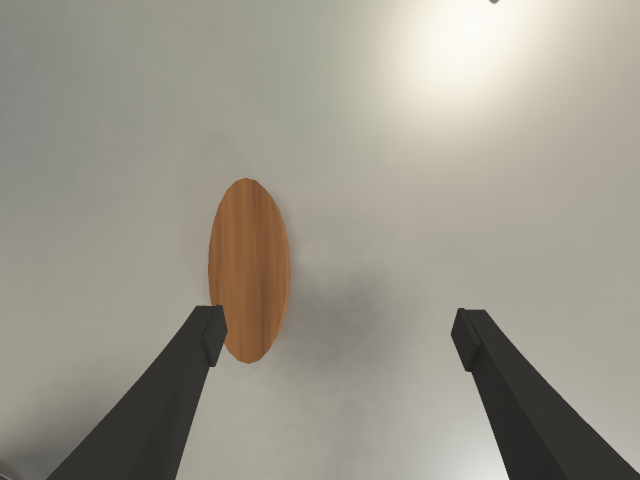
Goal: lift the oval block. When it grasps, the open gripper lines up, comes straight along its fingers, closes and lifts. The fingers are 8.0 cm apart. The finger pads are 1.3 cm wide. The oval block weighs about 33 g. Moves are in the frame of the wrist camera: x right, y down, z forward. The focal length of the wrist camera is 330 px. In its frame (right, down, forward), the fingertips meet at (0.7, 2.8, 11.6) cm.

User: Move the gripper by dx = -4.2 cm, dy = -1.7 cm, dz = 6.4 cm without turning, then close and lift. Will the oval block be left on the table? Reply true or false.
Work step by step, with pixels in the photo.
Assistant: Open fingertips: (182, 259) and (328, 261)
Their height above the table: 0.9 cm
Way in: clear.
The fingers overlap it by 1.6 cm from their tips.
Width at the pads: 4.0 cm
Once gripped, the pads press on it head-on.
Weight: about 33 g
Center of mass: (251, 268)
The pads can hold that.
Answer: false
